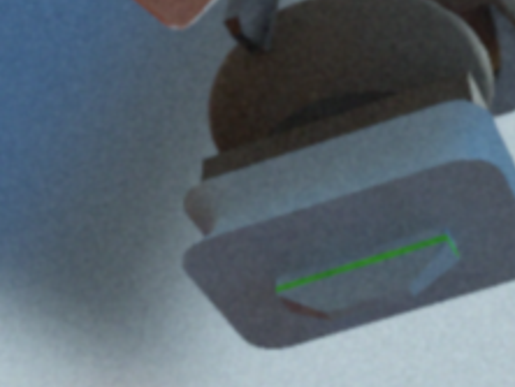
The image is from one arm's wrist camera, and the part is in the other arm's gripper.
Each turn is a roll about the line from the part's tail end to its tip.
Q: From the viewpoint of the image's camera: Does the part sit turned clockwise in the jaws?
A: Yes

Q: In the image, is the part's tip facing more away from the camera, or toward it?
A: Toward

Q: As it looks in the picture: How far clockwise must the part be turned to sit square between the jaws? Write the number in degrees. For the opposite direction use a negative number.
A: -15

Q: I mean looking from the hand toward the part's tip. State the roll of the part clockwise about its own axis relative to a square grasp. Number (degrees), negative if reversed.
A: -15

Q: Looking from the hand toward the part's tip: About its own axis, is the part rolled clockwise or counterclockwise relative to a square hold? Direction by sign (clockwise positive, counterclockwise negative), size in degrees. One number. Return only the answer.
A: -15
